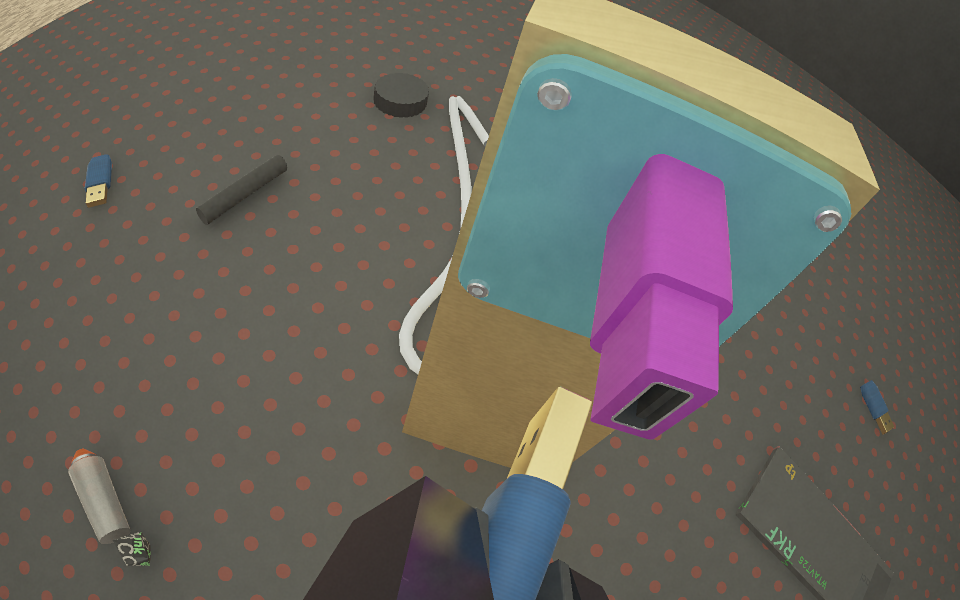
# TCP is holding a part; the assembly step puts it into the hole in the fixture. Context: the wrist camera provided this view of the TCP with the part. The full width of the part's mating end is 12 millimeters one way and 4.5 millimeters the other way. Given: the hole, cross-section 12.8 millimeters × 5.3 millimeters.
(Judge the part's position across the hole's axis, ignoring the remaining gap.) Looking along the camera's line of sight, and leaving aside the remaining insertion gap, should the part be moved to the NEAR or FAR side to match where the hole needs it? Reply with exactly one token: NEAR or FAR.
FAR

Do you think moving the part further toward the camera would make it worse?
Yes

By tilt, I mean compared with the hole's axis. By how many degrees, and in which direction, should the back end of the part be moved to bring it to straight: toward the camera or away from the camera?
3.0°, away from the camera

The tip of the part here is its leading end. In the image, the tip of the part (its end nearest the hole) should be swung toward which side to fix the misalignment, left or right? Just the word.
left

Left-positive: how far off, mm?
12 mm
